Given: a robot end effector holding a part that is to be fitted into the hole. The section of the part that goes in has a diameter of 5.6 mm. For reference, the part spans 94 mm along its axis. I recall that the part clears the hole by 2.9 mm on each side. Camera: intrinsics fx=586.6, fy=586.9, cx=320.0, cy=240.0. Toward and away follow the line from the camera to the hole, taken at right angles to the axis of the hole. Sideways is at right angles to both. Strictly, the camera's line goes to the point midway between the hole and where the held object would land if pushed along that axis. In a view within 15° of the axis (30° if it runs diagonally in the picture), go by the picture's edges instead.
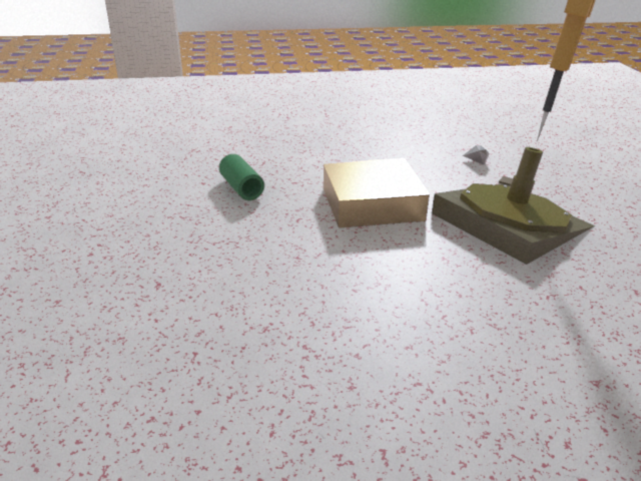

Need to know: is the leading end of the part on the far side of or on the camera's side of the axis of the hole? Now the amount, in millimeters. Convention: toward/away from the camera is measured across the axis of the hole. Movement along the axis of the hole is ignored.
Can't tell exactly from this view: probably between 13 mm to the camera's side and 9 mm to the far side. I'd look again from closer, or from another side.
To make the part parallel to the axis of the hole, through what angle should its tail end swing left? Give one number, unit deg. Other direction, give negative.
-1
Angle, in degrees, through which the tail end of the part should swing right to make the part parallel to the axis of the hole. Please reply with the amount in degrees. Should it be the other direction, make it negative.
1
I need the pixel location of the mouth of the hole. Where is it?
(534, 149)
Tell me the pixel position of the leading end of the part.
(536, 141)
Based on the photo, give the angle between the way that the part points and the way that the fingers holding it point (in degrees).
1
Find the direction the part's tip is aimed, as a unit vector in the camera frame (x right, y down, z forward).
[-0.16, 0.90, 0.40]
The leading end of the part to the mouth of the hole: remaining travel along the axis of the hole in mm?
9 mm
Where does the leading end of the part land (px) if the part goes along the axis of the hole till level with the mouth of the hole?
(534, 149)
